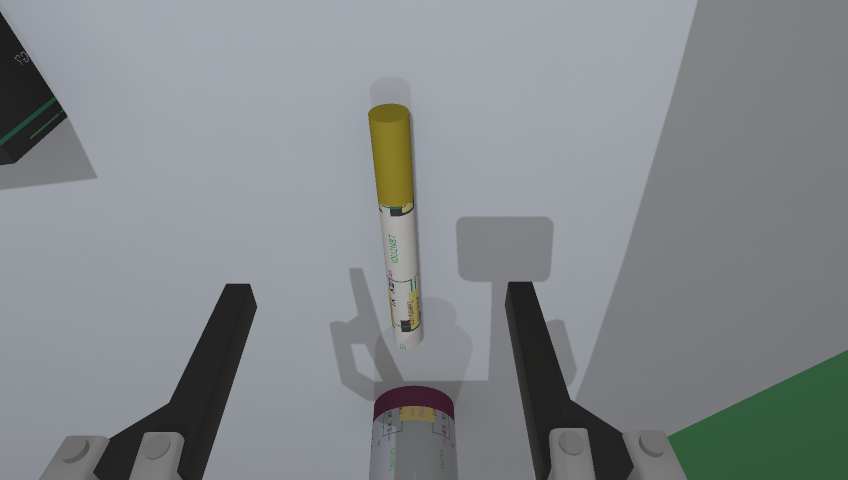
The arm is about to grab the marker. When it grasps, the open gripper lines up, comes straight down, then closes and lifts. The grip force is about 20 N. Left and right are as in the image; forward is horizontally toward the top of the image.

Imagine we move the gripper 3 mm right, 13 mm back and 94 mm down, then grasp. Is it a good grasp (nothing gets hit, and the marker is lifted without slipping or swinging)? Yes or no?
Yes

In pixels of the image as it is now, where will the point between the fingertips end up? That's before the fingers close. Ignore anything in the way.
(401, 151)

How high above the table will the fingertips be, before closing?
7 mm

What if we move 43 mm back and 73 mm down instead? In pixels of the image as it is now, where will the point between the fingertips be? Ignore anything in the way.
(395, 238)

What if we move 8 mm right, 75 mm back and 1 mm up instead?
(413, 441)

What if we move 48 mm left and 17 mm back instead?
(210, 339)

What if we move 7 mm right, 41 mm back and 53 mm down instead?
(412, 266)

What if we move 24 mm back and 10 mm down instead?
(386, 323)

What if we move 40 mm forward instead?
(369, 160)

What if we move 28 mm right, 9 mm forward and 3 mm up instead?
(493, 278)
